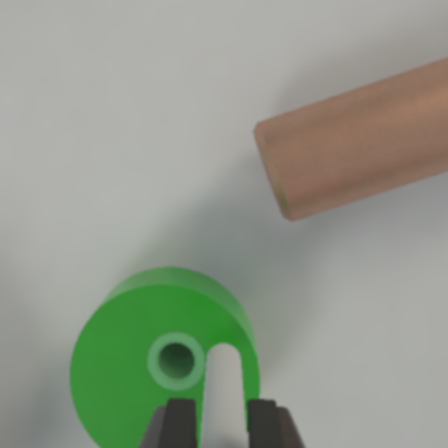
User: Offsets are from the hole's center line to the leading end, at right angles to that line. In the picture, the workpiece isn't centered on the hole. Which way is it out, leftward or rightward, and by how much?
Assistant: Rightward, 13.0 mm

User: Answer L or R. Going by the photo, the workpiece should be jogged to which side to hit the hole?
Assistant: L

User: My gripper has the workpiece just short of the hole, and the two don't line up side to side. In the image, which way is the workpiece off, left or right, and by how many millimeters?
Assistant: Right, 13.0 mm

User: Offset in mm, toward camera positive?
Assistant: 5.1 mm

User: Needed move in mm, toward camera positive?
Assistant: -5.1 mm
